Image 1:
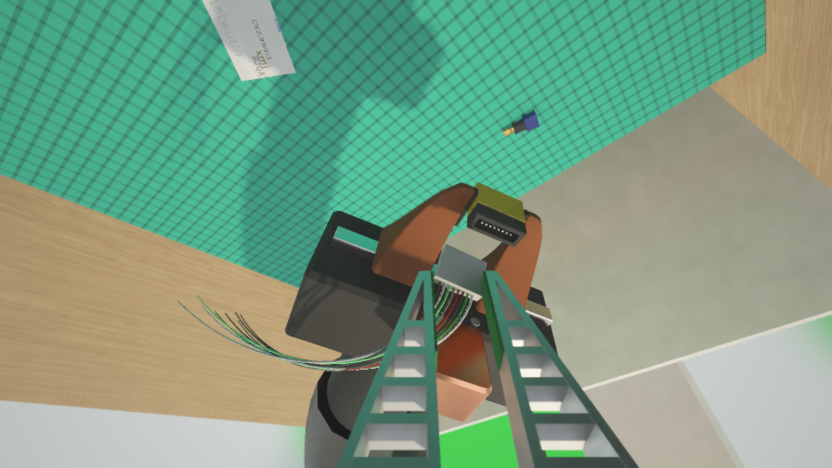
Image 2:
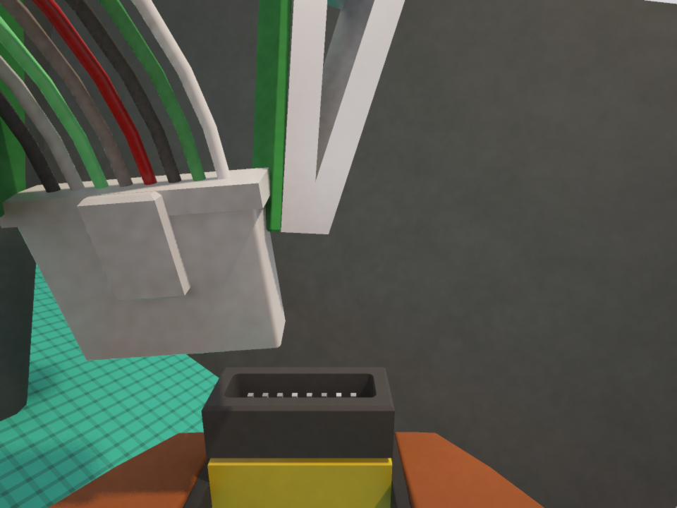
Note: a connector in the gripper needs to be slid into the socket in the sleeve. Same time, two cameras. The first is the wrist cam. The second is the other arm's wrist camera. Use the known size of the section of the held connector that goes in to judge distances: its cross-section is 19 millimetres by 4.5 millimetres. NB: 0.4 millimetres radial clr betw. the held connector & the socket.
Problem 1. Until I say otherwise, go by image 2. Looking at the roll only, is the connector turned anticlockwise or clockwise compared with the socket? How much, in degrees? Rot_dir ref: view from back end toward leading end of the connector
anticlockwise, 0.5 degrees

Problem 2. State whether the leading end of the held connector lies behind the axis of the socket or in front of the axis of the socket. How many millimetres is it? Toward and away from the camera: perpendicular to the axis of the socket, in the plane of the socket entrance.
in front, 6 mm

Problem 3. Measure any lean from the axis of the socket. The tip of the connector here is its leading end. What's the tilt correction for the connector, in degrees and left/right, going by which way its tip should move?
7.1° left

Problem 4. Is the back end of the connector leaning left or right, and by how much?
Left, 7.1°

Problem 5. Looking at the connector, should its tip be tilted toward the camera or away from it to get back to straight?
toward

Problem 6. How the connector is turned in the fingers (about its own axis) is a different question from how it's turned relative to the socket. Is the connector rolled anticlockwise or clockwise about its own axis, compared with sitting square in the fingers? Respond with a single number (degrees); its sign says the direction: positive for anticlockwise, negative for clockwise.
-20.7

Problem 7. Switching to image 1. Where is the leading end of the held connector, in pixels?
(464, 255)

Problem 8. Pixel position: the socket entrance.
(496, 231)

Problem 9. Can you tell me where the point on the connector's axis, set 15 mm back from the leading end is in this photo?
(457, 285)

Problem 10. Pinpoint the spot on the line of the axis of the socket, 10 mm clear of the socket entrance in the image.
(497, 247)

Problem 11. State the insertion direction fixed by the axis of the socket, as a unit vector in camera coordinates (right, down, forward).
[0.13, -0.67, 0.73]

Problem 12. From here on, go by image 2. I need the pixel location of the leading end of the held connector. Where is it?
(190, 340)

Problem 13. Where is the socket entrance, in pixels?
(301, 384)

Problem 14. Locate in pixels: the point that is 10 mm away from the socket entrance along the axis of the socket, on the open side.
(299, 316)

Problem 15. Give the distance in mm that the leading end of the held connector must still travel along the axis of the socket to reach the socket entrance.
12 mm

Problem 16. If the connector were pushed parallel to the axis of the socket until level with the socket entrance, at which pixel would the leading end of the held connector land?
(201, 436)

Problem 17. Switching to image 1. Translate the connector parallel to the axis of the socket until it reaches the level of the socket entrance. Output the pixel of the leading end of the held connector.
(465, 236)

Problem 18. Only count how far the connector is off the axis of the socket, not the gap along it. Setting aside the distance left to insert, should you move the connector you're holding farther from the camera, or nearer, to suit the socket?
Nearer

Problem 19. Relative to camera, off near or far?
Far

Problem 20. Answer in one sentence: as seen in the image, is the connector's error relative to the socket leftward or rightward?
Its error is leftward.

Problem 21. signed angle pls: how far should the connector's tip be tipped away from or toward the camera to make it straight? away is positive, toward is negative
+8.3°

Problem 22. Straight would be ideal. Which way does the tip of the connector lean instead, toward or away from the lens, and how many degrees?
Toward the lens, 8.3°
